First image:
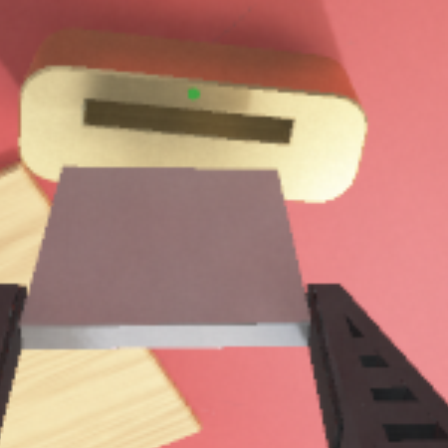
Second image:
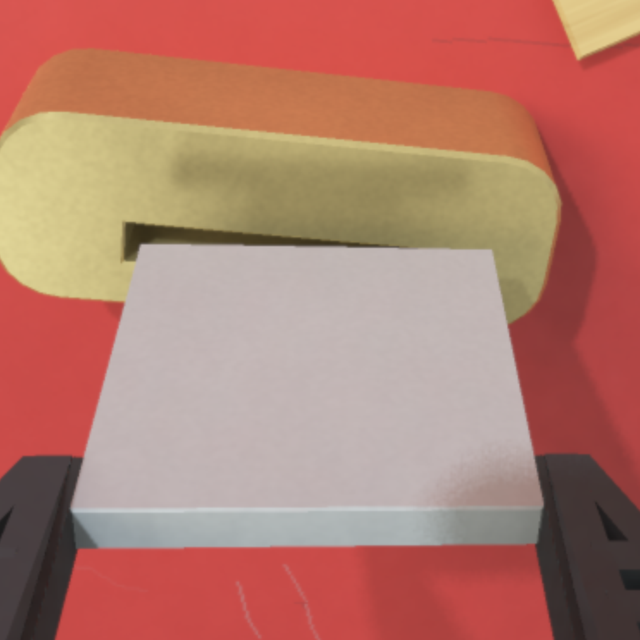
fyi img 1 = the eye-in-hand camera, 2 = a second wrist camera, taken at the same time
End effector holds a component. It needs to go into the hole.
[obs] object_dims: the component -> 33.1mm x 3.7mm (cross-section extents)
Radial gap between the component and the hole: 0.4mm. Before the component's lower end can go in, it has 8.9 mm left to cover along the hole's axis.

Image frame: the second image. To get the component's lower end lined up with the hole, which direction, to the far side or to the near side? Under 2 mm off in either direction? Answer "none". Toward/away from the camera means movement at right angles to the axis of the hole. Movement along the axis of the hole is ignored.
Far side
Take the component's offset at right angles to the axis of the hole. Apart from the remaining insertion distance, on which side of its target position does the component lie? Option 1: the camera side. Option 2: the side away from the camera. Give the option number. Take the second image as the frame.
1
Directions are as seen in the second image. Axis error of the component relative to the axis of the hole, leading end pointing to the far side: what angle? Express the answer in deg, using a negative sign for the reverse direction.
-1
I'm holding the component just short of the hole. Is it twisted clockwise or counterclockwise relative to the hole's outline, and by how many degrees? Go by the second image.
Counterclockwise, 5 degrees.
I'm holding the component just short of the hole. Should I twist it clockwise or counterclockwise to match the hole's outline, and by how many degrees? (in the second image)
Clockwise, 5 degrees.
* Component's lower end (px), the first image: [171, 177]
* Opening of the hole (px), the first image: [189, 122]
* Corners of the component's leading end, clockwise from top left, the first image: [62, 165], [277, 168], [275, 188], [63, 186]
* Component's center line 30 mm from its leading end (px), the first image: [168, 307]
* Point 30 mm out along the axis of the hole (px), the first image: [191, 231]
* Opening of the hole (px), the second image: [292, 257]
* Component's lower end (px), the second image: [318, 262]
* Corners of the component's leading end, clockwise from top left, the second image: [141, 242], [491, 248], [488, 280], [142, 276]
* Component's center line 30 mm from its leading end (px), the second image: [312, 479]
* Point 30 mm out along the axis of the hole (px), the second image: [280, 449]
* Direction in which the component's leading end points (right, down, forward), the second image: [-0.09, -0.46, 0.88]
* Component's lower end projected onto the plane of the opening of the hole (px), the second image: [319, 216]
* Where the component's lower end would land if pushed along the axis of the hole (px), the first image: [172, 148]
